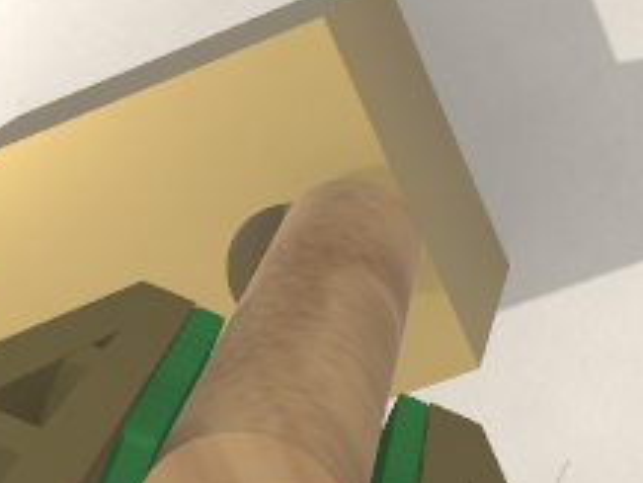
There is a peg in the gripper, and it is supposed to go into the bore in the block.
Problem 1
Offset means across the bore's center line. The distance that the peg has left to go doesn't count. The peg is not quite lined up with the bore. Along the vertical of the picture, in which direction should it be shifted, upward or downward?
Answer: Downward
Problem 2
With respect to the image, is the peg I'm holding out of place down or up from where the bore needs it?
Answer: up
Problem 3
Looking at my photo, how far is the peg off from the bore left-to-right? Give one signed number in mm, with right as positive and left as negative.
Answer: +6.0 mm
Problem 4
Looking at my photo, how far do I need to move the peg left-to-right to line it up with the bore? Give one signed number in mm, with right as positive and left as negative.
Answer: -6.0 mm
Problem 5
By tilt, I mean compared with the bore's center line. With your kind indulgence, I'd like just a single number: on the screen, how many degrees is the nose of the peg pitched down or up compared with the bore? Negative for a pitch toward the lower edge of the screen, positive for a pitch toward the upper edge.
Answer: -2°
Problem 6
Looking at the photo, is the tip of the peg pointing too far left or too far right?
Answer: It's pointing too far left.
